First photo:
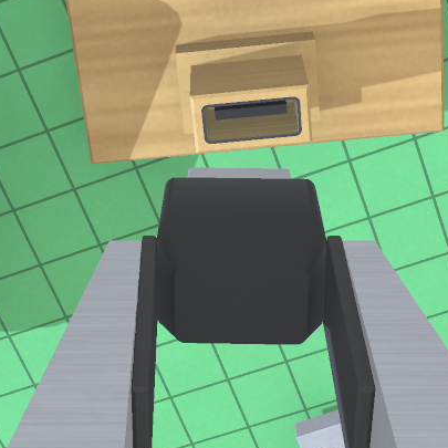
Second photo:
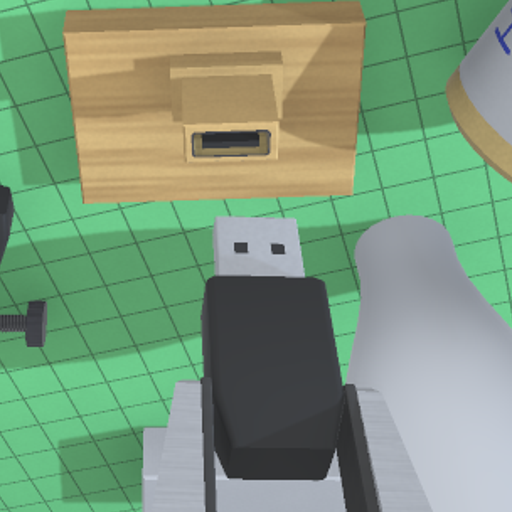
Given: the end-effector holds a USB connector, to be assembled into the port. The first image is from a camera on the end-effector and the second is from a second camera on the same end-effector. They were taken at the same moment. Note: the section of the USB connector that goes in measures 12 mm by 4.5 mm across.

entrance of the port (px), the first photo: (251, 120)
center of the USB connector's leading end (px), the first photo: (238, 185)
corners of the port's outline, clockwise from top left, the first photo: (203, 107), (296, 99), (299, 132), (207, 141)
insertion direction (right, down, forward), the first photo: [0.01, -0.45, 0.90]
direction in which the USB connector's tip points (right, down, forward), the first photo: [0.03, -0.36, 0.93]
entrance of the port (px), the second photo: (231, 143)
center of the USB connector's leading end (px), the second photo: (254, 225)
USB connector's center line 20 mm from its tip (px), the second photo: (267, 350)
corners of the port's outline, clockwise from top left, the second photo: (193, 133), (268, 131), (268, 153), (194, 156)
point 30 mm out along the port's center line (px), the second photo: (243, 291)
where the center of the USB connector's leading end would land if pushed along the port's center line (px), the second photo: (244, 139)
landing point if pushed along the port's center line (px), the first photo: (235, 127)
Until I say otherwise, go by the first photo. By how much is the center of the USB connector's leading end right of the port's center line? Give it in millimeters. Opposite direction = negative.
-2.3
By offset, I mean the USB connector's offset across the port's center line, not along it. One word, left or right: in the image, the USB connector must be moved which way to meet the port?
right
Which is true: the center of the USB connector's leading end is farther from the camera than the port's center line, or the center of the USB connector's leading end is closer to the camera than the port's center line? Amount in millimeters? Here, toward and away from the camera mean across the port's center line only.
0.8 mm farther
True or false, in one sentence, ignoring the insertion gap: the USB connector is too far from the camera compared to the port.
True, it is too far from the camera.
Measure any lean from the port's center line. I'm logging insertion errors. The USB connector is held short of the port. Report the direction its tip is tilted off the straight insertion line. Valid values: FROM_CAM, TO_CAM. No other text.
FROM_CAM
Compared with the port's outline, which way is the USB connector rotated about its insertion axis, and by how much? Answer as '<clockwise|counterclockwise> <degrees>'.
clockwise 6
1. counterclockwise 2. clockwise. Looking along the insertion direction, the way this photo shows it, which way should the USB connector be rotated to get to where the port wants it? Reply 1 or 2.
1
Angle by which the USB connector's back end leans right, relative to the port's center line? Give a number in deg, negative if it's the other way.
-1
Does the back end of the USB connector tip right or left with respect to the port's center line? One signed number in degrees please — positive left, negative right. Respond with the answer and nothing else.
1
